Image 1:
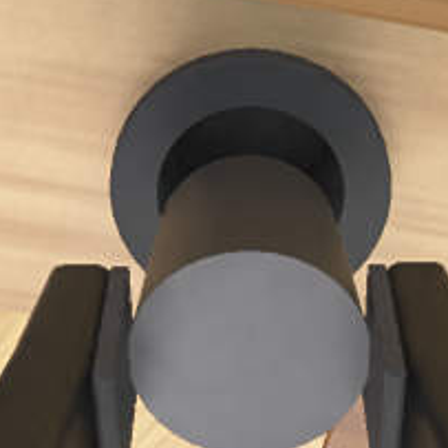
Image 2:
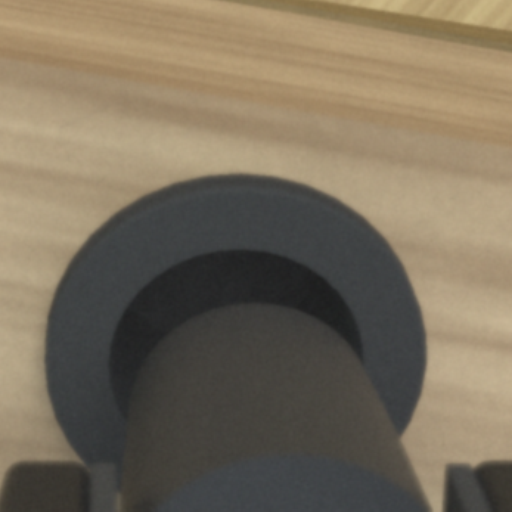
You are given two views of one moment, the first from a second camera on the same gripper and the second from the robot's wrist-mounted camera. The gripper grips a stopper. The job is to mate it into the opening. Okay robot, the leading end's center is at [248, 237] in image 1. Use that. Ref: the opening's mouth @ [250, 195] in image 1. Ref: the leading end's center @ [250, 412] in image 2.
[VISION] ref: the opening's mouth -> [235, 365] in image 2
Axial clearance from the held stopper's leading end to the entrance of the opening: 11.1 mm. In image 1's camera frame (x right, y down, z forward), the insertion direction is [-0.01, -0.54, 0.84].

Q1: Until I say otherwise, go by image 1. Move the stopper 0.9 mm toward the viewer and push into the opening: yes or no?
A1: Yes. It's already straight, so go ahead.
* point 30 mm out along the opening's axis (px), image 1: [252, 303]
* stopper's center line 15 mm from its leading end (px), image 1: [248, 293]
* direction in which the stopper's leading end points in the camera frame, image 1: [-0.01, -0.54, 0.84]
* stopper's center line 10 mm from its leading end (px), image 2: [260, 468]
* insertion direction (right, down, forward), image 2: [0.01, -0.33, 0.94]
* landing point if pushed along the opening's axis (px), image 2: [240, 357]
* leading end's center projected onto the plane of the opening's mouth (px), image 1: [248, 201]
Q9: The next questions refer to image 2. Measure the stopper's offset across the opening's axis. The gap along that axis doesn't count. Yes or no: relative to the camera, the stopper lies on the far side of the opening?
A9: No
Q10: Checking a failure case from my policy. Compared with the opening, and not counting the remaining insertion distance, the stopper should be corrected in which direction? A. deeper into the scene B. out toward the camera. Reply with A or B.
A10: A
